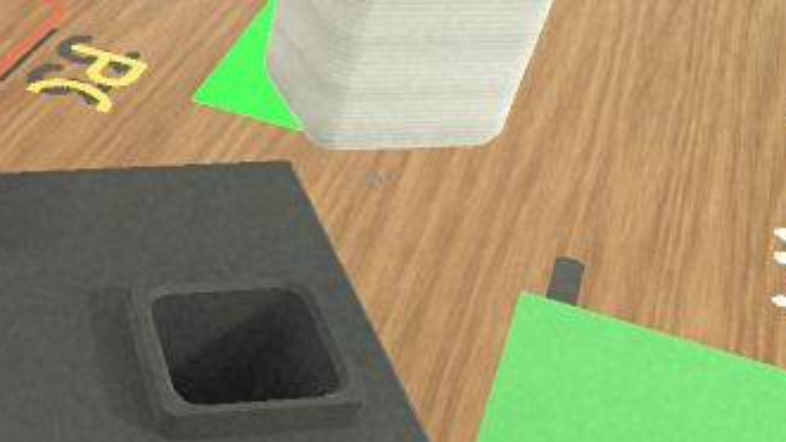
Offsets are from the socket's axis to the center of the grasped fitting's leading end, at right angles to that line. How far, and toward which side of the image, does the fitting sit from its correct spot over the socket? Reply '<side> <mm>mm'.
right 8mm
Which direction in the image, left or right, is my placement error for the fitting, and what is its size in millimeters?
Right, 8 mm
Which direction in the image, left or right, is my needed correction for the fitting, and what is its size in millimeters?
Left, 8 mm
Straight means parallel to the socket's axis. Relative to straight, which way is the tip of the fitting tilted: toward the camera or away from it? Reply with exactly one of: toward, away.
toward
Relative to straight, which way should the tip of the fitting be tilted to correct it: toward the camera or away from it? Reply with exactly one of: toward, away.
away
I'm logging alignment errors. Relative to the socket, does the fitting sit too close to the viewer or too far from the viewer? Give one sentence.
It sits too far from the viewer.
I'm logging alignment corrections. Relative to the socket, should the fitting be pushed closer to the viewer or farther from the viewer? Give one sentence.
It should be pushed closer to the viewer.
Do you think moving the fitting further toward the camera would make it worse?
No
